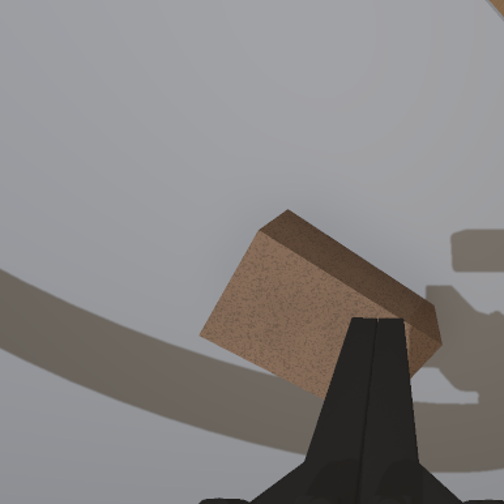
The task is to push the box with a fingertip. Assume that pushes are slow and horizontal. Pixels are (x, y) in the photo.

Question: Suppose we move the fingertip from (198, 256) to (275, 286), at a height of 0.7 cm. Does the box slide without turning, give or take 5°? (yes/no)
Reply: yes
